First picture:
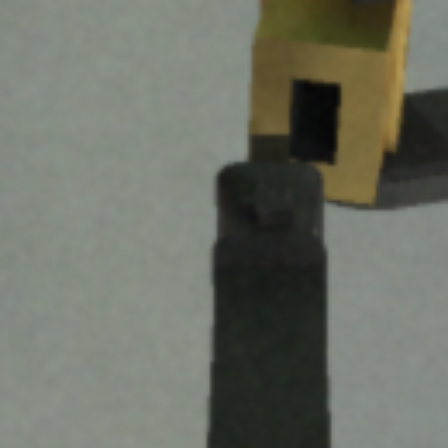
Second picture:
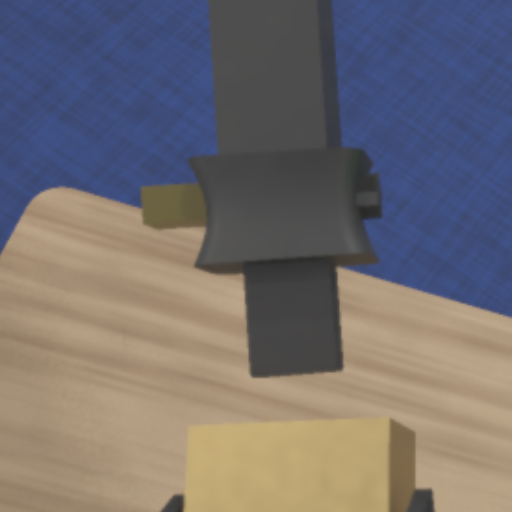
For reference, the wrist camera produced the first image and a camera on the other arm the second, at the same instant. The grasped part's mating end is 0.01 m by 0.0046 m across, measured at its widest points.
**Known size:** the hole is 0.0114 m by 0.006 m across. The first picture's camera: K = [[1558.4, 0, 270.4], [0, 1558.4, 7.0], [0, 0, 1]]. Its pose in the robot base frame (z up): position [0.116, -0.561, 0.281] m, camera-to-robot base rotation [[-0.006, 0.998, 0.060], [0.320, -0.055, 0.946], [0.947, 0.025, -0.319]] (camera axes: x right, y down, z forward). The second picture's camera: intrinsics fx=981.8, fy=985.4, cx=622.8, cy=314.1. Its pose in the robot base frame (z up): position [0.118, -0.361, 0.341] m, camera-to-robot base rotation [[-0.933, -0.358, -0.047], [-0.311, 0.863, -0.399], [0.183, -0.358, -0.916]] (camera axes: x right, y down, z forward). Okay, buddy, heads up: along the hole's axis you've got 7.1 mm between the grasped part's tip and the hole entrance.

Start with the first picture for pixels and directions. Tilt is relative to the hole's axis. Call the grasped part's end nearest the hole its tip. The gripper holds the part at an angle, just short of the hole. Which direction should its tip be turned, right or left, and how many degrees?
Right, 10 degrees
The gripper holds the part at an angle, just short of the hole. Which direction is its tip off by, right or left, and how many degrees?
Left, 10 degrees
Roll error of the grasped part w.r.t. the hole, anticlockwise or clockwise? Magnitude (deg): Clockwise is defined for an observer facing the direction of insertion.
4° anticlockwise
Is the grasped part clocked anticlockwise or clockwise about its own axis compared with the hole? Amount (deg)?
4° anticlockwise
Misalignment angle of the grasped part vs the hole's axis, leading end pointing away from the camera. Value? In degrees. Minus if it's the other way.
-1
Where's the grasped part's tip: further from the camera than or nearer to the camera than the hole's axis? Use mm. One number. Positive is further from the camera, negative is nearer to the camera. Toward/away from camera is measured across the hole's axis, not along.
3.4
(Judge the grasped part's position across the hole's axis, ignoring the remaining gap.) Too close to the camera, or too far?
Too far.
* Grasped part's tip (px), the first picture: (270, 168)
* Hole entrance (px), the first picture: (314, 122)
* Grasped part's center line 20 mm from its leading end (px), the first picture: (270, 277)
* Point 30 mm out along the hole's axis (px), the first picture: (274, 267)
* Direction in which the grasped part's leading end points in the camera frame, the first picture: [0.00, -0.49, 0.87]
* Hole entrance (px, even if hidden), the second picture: (310, 429)
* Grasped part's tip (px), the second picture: (298, 374)
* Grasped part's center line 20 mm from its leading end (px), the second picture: (287, 209)
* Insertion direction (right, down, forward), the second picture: [0.05, 0.97, -0.22]
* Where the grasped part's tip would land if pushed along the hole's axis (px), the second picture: (296, 433)
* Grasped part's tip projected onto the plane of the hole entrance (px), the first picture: (280, 137)
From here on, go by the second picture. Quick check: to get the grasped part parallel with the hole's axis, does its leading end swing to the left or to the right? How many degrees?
5° left
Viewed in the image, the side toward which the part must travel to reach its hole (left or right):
Right
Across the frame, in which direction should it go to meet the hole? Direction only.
right
